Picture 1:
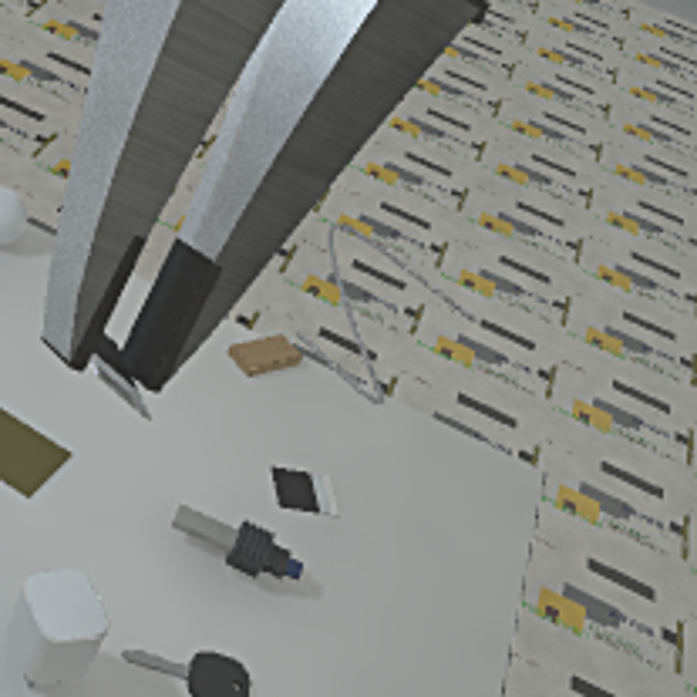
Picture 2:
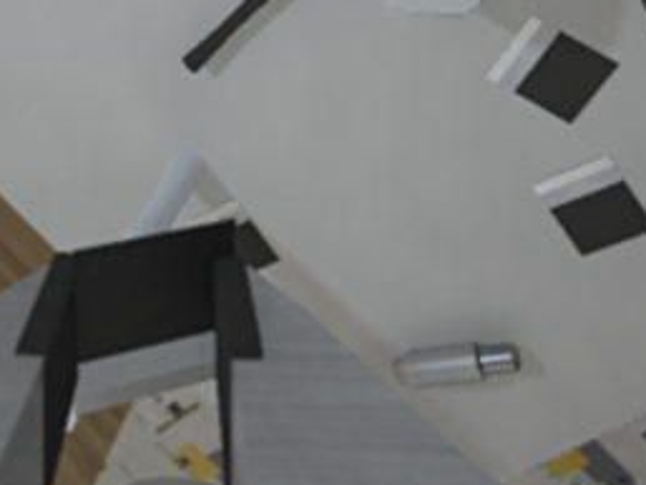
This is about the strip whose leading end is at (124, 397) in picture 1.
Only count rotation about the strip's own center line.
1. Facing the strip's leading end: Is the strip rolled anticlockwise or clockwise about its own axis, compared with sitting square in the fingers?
clockwise
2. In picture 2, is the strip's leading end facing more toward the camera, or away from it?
away
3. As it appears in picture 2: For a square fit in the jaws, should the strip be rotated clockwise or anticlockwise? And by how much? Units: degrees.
21 degrees clockwise
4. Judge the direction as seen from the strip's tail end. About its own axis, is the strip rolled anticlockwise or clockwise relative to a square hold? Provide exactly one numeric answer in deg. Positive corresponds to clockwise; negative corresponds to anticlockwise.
-21
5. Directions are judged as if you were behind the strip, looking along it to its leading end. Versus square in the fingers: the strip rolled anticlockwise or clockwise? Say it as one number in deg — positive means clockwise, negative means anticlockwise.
-21
